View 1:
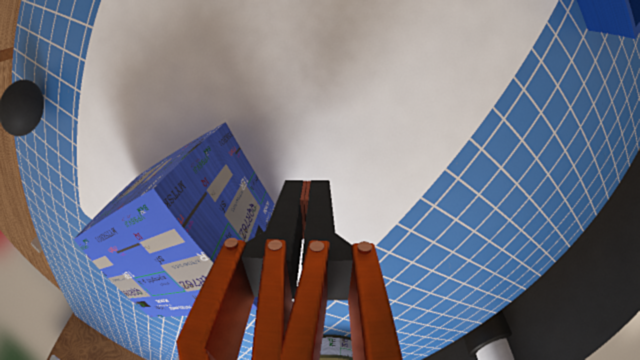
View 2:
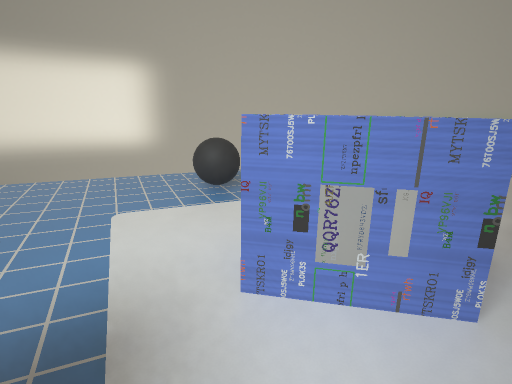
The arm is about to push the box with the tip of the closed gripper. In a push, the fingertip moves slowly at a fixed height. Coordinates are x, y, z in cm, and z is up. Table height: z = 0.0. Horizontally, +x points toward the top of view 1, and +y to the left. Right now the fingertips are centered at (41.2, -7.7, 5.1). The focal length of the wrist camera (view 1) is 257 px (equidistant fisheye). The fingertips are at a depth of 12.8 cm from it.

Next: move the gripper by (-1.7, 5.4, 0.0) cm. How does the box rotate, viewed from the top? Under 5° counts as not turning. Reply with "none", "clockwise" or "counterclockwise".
none
